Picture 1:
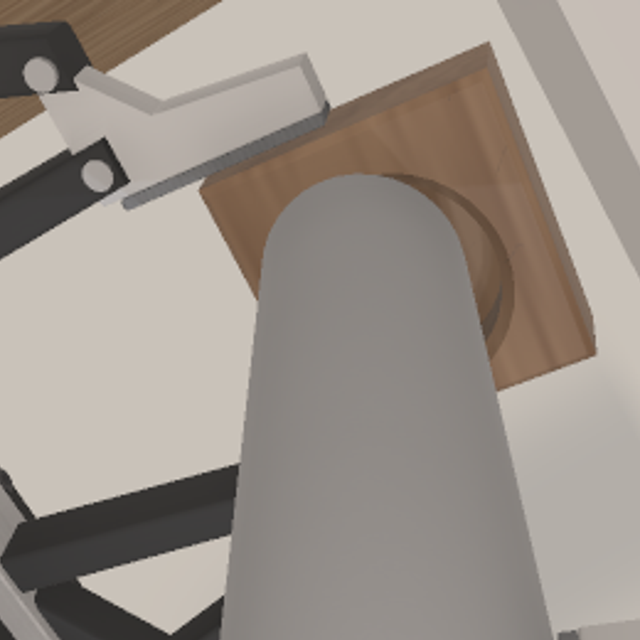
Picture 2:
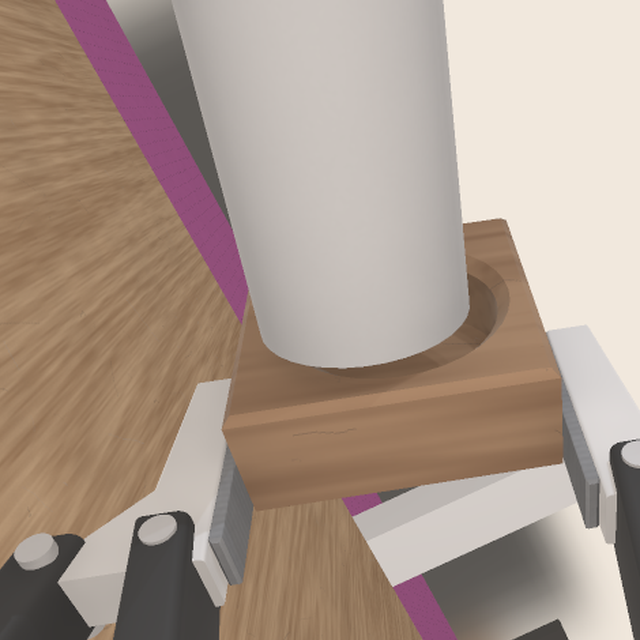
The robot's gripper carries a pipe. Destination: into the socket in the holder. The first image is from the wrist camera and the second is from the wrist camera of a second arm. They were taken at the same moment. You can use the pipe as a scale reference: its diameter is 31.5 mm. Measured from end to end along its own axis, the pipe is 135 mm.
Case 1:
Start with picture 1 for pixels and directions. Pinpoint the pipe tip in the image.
(365, 279)

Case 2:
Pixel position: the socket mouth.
(400, 291)

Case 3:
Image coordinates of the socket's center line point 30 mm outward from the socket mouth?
(384, 372)

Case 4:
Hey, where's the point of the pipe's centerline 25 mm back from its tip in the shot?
(369, 342)

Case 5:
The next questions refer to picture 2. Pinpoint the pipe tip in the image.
(365, 312)

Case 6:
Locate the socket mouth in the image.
(395, 306)

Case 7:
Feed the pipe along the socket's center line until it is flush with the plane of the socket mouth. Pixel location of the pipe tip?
(368, 323)

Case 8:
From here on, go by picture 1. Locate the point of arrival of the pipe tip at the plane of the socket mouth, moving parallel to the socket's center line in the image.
(366, 275)

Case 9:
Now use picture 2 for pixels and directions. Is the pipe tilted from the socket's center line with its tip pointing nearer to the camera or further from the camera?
Nearer

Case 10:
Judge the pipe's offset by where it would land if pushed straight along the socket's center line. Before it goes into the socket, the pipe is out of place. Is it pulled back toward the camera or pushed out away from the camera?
Pulled back

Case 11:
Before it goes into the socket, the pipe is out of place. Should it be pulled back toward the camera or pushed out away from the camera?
Pushed out

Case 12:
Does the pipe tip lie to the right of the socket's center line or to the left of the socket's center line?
Left

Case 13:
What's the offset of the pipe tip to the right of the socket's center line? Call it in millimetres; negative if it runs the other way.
-4.6

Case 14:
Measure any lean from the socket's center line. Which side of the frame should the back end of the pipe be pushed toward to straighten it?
Left

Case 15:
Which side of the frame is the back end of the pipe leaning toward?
Right

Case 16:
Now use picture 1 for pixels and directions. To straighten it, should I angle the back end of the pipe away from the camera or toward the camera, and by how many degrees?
Away from the camera, 3 degrees

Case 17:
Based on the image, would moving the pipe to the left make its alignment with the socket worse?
Yes

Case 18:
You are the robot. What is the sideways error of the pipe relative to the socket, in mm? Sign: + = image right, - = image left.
-5.6 mm
